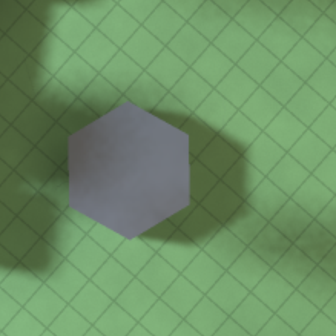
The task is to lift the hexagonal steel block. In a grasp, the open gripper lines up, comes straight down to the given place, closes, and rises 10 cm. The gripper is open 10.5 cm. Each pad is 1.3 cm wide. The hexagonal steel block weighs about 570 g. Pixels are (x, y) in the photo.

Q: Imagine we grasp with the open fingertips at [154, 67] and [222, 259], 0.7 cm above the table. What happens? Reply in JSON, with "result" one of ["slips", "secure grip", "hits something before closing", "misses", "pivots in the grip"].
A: {"result": "slips"}
